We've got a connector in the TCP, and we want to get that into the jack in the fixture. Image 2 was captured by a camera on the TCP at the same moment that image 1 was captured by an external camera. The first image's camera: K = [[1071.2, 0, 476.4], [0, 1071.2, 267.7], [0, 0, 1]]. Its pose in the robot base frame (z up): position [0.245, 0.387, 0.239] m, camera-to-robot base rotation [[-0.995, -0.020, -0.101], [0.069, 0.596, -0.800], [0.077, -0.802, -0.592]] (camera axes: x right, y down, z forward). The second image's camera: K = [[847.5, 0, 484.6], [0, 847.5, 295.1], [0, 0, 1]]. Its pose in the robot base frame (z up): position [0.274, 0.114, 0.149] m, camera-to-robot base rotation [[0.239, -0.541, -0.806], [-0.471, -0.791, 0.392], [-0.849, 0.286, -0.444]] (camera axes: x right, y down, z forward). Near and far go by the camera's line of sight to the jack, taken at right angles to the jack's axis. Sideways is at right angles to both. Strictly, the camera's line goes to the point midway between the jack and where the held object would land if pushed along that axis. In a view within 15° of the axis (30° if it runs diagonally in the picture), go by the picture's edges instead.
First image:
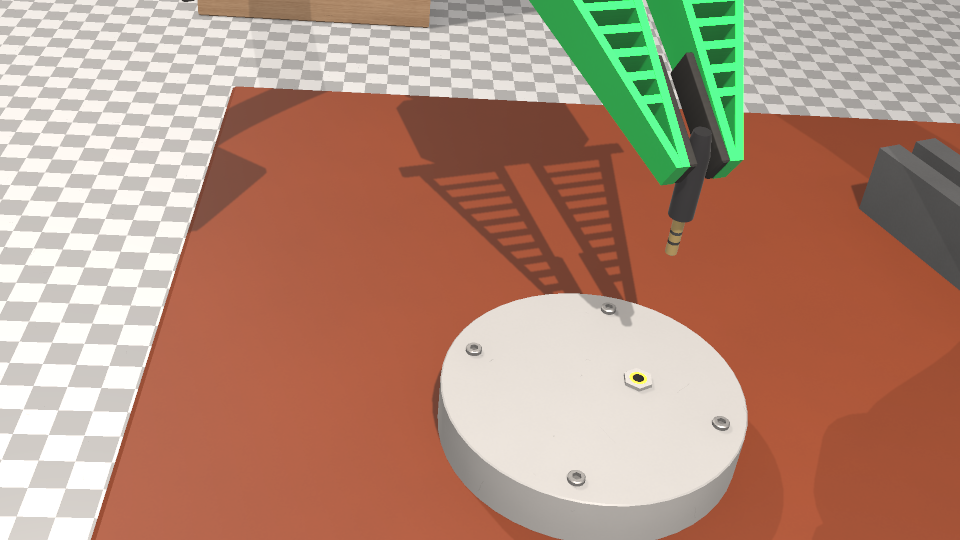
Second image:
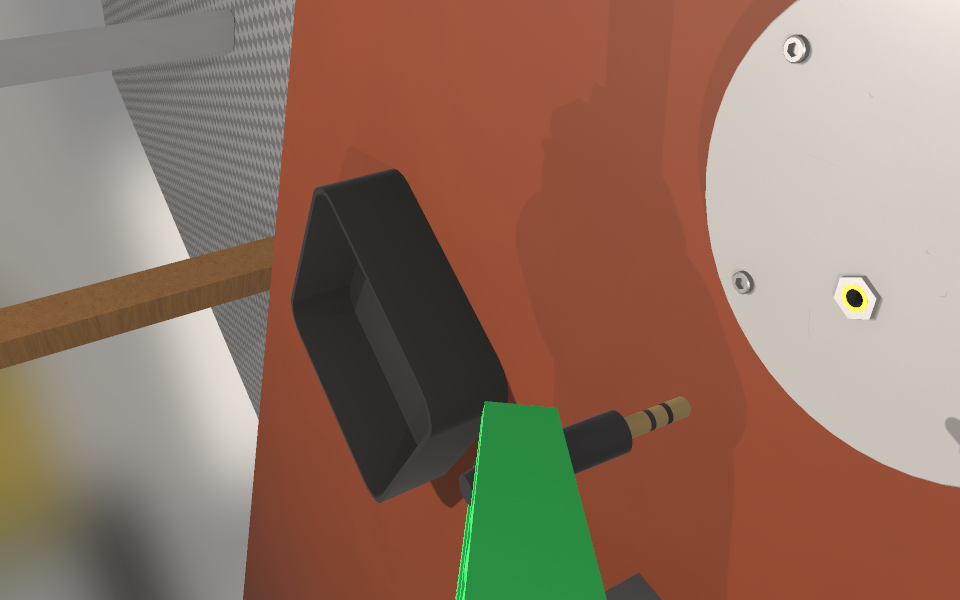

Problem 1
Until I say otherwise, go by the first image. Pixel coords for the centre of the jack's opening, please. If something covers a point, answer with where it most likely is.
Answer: (638, 378)

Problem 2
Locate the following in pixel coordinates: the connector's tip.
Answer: (670, 253)

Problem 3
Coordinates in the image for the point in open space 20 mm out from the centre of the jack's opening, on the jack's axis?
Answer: (649, 328)

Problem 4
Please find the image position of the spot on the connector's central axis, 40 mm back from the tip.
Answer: (701, 136)

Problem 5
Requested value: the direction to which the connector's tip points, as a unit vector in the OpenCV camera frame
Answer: [-0.09, 0.77, 0.63]

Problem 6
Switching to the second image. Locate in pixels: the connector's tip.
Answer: (686, 405)

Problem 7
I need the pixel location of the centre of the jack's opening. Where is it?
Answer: (854, 298)

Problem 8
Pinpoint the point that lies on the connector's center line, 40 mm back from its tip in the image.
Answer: (475, 487)

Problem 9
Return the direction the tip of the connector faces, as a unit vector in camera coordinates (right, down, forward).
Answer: [0.88, -0.25, 0.41]

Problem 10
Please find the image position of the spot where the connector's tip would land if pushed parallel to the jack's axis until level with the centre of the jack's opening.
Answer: (860, 324)

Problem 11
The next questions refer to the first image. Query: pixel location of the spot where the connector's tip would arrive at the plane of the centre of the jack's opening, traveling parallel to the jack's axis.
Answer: (644, 368)

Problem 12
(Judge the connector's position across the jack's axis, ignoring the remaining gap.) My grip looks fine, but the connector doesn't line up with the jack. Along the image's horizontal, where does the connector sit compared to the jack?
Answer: To the right of it.

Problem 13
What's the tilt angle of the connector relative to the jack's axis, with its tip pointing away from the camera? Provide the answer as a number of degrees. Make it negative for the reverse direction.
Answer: 3

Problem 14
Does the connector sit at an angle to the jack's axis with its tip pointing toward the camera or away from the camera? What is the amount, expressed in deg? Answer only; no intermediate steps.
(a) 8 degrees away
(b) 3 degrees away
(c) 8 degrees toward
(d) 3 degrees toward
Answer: b

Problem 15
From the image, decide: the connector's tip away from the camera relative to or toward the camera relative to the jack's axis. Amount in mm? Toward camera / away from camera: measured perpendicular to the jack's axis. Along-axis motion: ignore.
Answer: Away, 5.1 mm

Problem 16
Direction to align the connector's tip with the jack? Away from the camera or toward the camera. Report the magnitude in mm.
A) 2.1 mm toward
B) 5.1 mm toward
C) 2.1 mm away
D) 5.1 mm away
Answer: B

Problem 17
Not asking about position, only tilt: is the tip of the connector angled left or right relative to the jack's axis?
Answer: Left

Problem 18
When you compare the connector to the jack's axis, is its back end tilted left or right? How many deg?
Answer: Right, 2 degrees

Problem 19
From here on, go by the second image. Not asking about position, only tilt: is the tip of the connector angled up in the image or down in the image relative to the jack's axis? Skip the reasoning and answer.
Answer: Down

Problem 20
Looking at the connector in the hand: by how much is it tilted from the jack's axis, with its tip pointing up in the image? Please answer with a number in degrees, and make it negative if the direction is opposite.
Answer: -3
